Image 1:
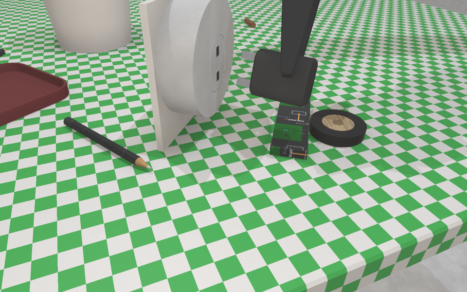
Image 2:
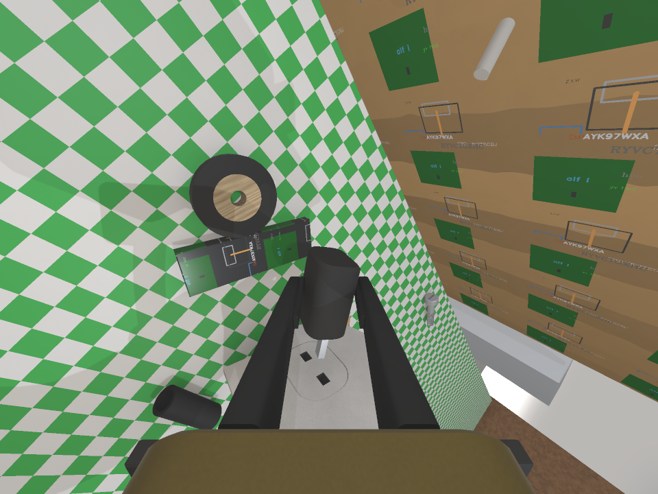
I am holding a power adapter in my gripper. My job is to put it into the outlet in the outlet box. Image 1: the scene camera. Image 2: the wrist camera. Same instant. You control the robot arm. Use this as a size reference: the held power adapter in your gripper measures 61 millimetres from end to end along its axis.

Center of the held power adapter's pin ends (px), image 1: (240, 67)
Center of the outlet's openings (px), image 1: (217, 63)
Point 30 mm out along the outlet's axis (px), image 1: (251, 68)
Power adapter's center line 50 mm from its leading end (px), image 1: (296, 80)
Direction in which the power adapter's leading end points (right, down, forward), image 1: [-0.88, -0.28, 0.39]
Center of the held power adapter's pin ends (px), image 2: (314, 343)
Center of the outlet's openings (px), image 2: (314, 367)
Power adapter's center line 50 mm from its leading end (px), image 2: (329, 273)
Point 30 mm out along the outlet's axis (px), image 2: (314, 332)
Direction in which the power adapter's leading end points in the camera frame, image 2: [-0.20, 0.95, 0.26]
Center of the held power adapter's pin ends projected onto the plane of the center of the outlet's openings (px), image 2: (314, 366)
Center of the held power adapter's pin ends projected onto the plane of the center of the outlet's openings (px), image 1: (217, 64)

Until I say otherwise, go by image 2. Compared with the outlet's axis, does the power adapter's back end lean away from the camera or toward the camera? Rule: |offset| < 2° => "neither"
Away

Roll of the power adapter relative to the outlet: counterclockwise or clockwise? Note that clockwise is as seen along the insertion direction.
Clockwise

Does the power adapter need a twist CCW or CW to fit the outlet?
It needs a 17° twist CCW.

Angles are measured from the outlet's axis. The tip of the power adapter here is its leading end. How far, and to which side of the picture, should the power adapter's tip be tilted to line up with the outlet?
9° to the right

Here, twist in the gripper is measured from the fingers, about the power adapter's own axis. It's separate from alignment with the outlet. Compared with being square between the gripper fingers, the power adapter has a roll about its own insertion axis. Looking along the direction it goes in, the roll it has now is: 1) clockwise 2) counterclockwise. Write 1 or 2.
2

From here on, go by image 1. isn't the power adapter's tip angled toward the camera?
no

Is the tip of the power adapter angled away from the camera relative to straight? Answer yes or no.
yes
